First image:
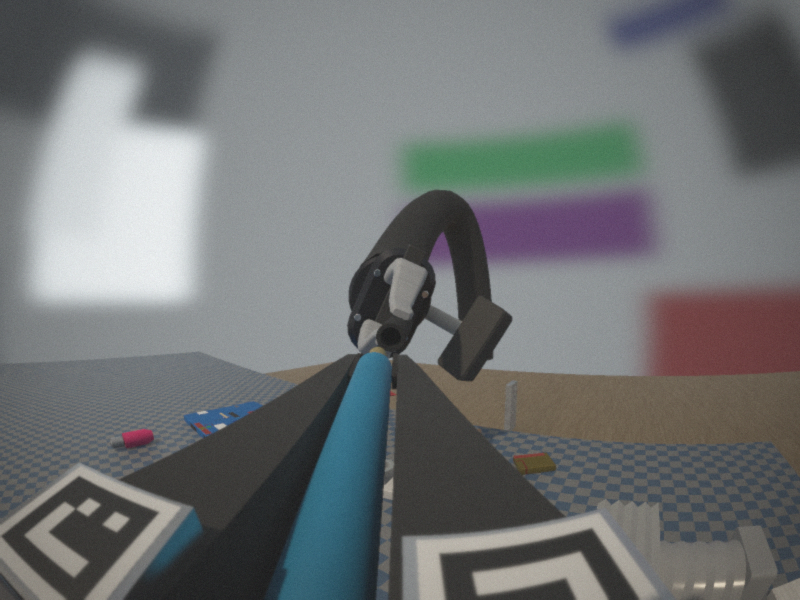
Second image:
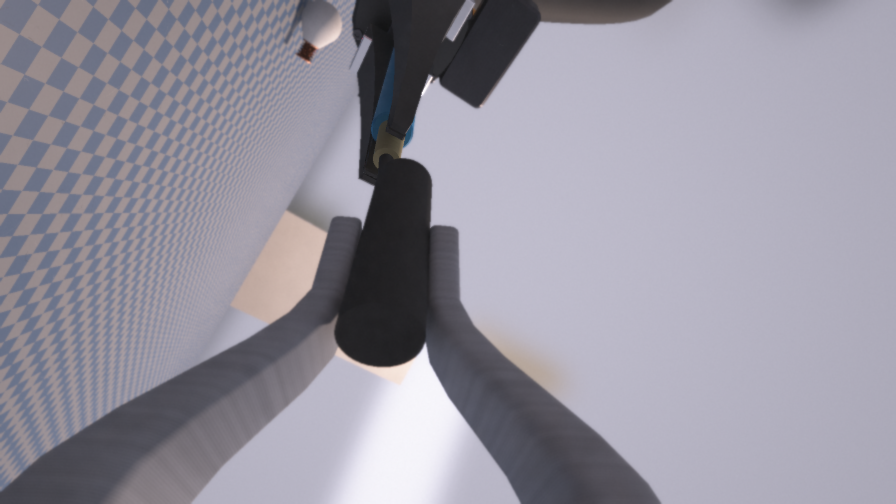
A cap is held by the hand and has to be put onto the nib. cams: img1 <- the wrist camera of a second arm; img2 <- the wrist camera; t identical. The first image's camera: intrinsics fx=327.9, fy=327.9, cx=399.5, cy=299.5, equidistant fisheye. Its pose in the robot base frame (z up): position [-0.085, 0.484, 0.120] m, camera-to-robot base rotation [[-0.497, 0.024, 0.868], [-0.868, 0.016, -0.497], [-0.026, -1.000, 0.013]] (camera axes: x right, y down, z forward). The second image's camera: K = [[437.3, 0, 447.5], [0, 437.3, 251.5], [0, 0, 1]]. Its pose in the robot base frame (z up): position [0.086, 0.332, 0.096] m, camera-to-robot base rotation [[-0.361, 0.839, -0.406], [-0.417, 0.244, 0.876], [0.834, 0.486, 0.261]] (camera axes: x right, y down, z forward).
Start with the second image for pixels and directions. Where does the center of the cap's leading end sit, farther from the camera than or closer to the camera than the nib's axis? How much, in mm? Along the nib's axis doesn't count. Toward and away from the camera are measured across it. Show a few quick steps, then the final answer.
The second image: leading end at (404, 183), nib at (382, 182)
The first image: leading end at (390, 337), nib at (379, 348)
Let g be the gap along the axis, d the offset away from the second image's camera, and s the offset to the right in the second image
s ≈ 5.2 mm
In the second image it looks -0.8 mm out along the axis: 0.55 g + 0.83 d - 0.04 s = -0.8
In the first image it looks 3.6 mm across the axis (right is positive): -1.0 d + 0.09 s = 3.6
Solving: g = 3.7 mm, d = -3.1 mm
=> closer, 3.1 mm
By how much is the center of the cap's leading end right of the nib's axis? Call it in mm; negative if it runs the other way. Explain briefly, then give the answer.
Leading end at (404, 183), nib at (382, 182)
Gap along the axis ≈ 3.6 mm
Pushed straight on, it lands at (405, 175)
Its miss has a component of 22.3 px right
Scale that way ≈ 4.3 px/mm
Offset = 22.3 / 4.3 = 5.2 mm
=> 5.2
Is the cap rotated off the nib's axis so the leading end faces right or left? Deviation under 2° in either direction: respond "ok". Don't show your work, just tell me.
ok
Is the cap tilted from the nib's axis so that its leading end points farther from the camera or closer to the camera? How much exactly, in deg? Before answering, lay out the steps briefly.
If it were straight, the cap would be seen about 33° from end-on
It's seen about 27° from end-on
Its back end leans 33 - 27 = 6° closer to the camera, so its leading end points farther from the camera
=> farther, 6°
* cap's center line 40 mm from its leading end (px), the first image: (400, 324)
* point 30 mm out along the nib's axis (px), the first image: (382, 333)
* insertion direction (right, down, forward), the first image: [0.00, 0.12, -0.99]
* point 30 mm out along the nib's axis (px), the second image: (364, 270)
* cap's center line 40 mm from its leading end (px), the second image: (386, 300)
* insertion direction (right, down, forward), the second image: [0.00, -0.66, 0.75]
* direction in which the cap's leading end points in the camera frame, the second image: [-0.01, -0.57, 0.82]
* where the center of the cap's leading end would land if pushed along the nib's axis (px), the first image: (390, 339)
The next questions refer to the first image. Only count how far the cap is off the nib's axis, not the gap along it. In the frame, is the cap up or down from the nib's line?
It's up from the line in the frame.
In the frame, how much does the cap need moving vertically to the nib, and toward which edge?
3.9 mm, toward the bottom edge
